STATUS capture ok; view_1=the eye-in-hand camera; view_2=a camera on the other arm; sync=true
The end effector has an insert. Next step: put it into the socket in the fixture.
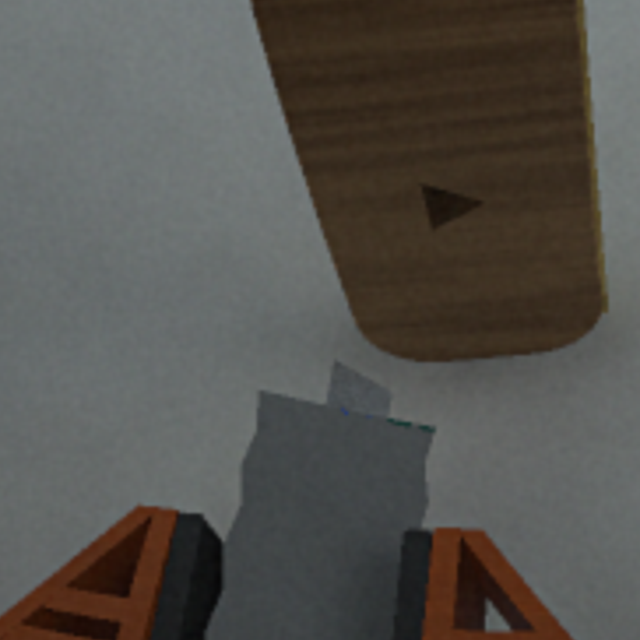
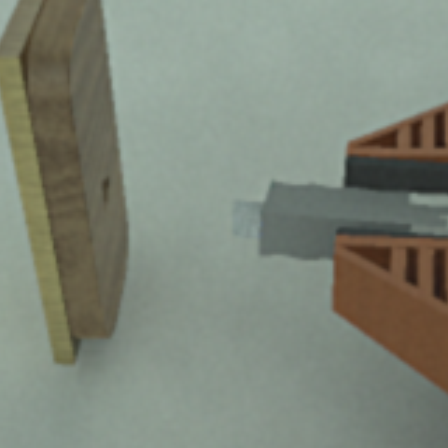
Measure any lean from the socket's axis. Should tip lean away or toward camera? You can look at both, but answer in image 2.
toward
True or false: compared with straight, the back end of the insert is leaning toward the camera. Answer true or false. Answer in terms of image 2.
true
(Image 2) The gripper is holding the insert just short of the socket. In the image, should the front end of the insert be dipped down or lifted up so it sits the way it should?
down
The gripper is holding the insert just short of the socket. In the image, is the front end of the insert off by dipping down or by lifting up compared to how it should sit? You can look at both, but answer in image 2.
up
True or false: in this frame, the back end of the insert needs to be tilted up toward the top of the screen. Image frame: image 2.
True
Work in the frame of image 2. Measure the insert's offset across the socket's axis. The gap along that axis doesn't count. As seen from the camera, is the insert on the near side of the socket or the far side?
near
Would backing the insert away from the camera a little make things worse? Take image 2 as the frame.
No
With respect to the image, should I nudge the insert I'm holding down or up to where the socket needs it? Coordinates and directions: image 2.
up
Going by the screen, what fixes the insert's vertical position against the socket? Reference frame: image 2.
Bring it higher
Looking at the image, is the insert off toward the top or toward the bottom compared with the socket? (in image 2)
It's off toward the bottom of the image.
